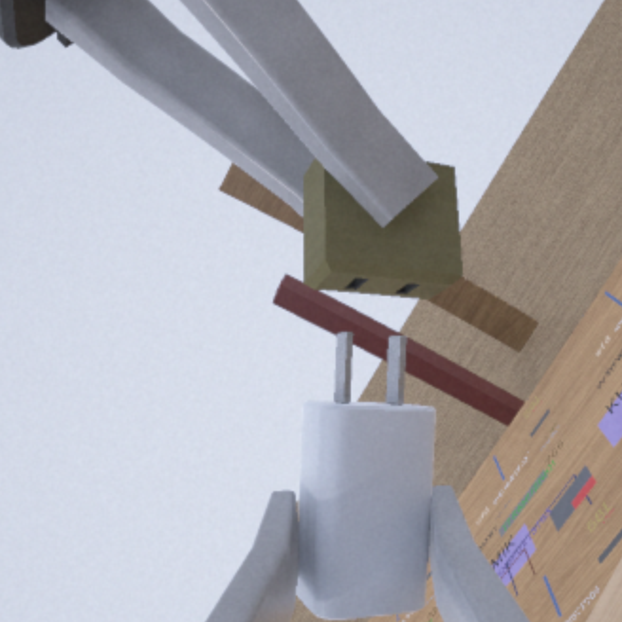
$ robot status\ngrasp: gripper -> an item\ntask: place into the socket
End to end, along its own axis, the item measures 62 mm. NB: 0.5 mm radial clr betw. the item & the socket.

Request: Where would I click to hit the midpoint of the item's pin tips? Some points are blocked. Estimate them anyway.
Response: (371, 334)
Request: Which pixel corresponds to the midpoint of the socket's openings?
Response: (382, 286)
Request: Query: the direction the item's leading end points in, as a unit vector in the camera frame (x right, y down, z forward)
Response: [0.04, -1.00, -0.08]
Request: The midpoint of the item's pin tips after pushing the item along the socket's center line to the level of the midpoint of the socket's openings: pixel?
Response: (369, 282)
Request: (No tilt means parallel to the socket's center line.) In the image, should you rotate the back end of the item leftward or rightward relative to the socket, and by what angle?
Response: Rightward, 4.4°
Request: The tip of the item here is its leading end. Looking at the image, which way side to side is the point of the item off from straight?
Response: Right
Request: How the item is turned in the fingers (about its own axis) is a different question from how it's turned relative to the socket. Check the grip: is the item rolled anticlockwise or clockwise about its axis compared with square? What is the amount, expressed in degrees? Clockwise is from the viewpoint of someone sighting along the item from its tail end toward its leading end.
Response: 22.4° clockwise
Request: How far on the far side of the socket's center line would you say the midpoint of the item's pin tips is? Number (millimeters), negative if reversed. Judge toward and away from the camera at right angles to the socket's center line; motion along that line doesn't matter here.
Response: -3.1
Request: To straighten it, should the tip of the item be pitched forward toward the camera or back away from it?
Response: The tip should be pitched back away from the camera.
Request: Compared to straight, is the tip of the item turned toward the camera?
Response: Yes
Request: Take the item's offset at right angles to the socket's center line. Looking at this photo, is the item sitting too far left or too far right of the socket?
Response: It's sitting too far left.
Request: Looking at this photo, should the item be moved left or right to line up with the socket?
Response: It should be moved right.
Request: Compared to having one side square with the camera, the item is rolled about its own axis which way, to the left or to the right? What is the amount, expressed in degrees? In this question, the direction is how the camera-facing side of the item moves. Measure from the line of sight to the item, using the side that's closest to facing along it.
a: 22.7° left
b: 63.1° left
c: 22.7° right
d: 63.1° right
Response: c
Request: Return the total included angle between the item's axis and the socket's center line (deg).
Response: 11.7
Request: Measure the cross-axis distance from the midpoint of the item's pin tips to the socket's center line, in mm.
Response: 4.1
